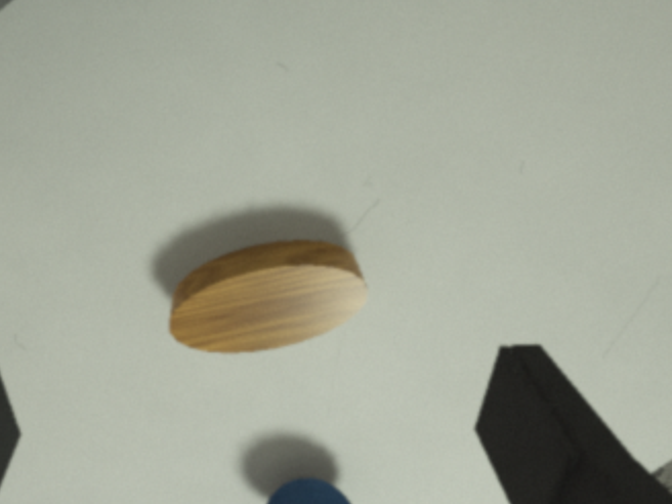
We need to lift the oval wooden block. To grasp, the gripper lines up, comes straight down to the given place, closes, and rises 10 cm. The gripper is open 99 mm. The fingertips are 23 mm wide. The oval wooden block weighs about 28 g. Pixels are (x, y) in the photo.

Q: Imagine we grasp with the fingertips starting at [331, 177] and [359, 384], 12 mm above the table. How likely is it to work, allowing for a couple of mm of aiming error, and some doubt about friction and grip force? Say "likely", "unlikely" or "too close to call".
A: likely
